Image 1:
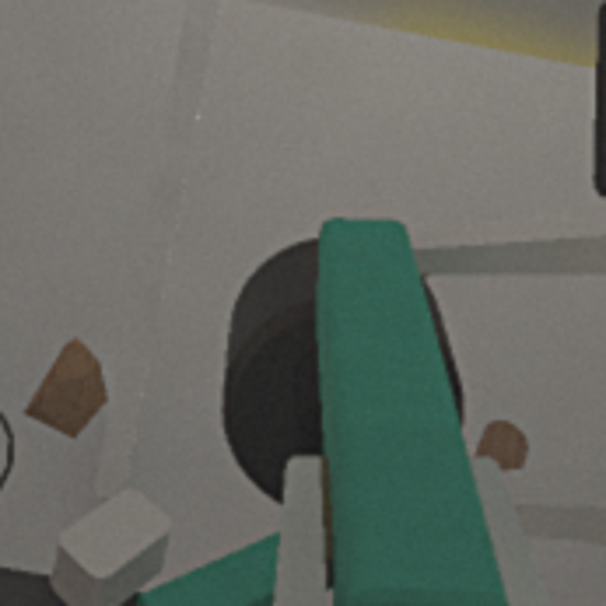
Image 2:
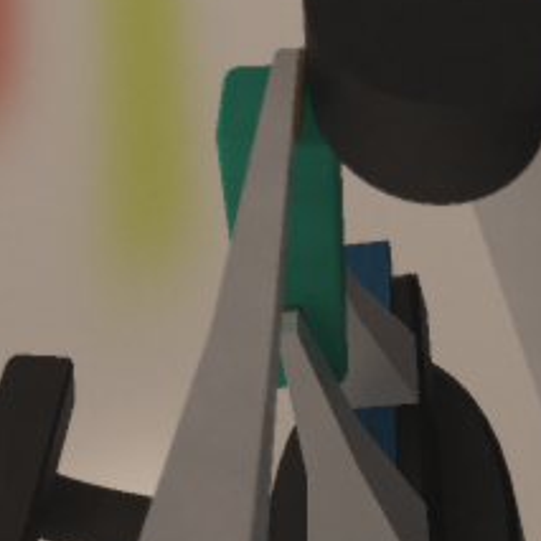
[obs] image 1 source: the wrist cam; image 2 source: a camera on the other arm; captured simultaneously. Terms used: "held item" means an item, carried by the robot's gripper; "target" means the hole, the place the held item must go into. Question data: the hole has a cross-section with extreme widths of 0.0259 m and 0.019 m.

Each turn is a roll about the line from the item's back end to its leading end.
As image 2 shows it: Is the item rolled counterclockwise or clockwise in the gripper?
counterclockwise

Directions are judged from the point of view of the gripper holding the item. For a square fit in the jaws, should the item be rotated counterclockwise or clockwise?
counterclockwise
